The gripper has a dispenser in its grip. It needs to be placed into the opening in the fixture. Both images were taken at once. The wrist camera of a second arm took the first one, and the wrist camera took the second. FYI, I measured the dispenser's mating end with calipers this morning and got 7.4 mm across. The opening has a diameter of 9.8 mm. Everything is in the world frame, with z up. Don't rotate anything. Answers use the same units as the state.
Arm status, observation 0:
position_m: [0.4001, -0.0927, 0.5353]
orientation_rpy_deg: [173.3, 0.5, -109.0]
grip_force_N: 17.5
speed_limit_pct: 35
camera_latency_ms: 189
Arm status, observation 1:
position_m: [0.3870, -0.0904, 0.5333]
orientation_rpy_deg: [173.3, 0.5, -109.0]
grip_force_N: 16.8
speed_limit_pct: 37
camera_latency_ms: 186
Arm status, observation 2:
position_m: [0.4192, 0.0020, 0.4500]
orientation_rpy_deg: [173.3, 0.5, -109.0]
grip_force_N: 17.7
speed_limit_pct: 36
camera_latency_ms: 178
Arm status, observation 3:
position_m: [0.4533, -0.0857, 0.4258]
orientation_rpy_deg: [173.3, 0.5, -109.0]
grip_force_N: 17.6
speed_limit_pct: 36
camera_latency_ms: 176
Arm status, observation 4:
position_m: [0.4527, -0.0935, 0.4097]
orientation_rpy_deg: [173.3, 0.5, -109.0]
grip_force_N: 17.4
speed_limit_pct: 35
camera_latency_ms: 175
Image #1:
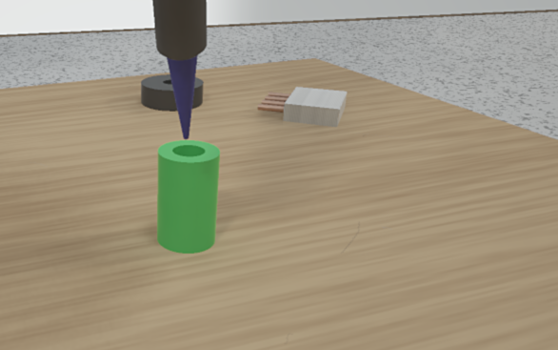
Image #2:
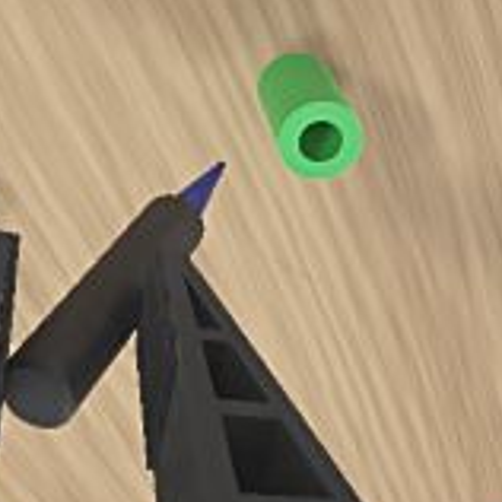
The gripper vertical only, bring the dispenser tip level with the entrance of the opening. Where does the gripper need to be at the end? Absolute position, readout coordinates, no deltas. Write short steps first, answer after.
Now at [0.4527, -0.0935, 0.4097]
Move by [0.0000, 0.0000, -0.0122]
x: 0.4527 + 0.0000 = 0.4527
y: -0.0935 + 0.0000 = -0.0935
z: 0.4097 - 0.0122 = 0.3975
Final answer: [0.4527, -0.0935, 0.3975]
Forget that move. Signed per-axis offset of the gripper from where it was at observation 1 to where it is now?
[0.0657, -0.0031, -0.1236]
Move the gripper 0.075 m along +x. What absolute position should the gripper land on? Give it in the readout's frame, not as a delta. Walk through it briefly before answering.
Now at [0.4527, -0.0935, 0.4097]
Move by [0.0750, 0.0000, 0.0000]
x: 0.4527 + 0.0750 = 0.5277
y: -0.0935 + 0.0000 = -0.0935
z: 0.4097 + 0.0000 = 0.4097
Final answer: [0.5277, -0.0935, 0.4097]
